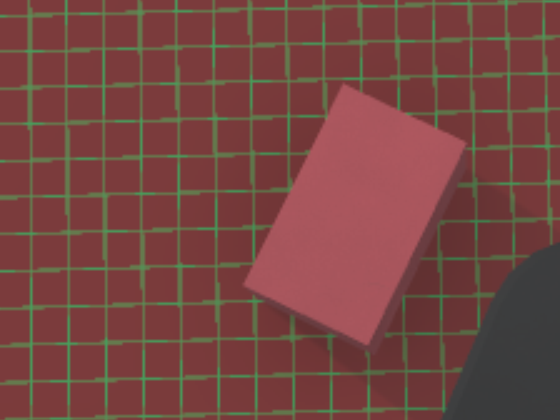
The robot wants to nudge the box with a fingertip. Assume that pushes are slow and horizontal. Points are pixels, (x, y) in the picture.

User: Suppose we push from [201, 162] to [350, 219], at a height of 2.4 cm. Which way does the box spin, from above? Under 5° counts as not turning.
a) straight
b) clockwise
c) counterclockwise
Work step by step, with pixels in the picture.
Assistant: In the picture, it goes mostly right.
The center of mass is at [359, 224].
The push's line passes through the center of mass.
Pushing right, through the center of mass, slides it with almost no turn.
Answer: a
